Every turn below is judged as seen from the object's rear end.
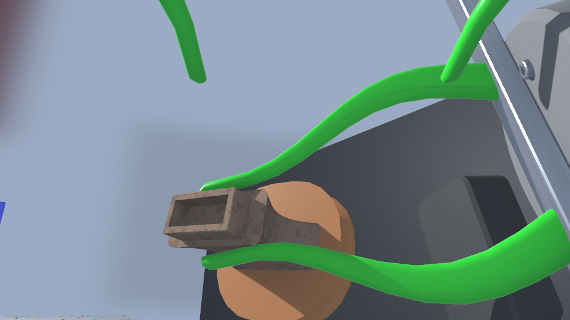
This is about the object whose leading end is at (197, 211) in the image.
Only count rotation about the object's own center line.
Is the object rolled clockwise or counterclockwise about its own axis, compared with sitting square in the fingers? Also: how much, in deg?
counterclockwise, 13 degrees

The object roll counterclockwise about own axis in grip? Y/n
yes
